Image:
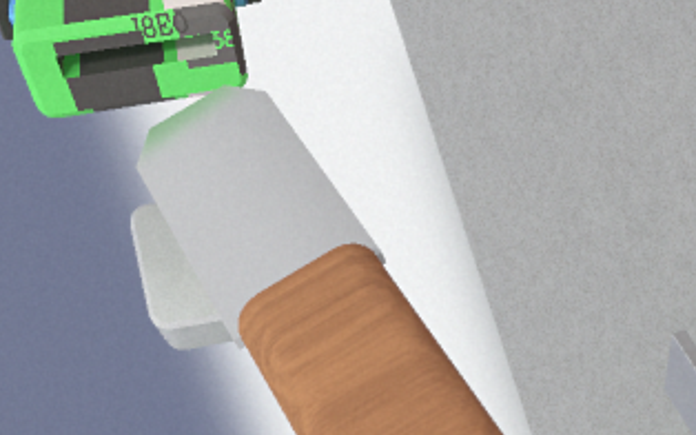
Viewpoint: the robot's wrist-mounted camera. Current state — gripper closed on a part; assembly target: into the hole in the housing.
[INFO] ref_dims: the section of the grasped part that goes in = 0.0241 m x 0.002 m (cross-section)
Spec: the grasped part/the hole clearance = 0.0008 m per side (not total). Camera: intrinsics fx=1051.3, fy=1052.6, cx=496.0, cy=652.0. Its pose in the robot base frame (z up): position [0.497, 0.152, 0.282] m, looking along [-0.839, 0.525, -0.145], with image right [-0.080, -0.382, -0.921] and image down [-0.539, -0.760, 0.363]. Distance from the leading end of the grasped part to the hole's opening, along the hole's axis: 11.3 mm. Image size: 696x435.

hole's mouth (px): [137, 56]
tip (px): [188, 109]
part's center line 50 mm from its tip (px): [301, 287]
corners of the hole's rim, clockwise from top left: [55, 56], [212, 33], [217, 55], [63, 78]
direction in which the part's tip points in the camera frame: [-0.46, -0.75, 0.48]
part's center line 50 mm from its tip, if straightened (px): [210, 301]
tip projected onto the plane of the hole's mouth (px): [184, 74]
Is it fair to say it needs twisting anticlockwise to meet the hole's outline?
No
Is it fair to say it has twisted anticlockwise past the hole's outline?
Yes
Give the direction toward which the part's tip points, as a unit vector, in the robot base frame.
[0.04, 1.00, 0.08]
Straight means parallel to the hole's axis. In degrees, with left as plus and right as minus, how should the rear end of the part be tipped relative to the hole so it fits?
+15°
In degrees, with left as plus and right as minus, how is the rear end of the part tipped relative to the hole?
-15°
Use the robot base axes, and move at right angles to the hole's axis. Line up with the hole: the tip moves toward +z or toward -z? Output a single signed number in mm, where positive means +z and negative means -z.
6.3
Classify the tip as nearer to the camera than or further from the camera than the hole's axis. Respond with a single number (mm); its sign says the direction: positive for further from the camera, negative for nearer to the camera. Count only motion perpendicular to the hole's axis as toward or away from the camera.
2.6
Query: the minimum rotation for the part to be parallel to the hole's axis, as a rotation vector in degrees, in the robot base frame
[-15, 0, 2]
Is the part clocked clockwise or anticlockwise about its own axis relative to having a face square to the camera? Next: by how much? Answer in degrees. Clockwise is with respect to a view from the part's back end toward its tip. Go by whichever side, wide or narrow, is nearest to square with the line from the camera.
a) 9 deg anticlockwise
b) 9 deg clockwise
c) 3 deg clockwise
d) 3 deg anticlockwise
c
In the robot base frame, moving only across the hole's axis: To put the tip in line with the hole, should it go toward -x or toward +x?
+x
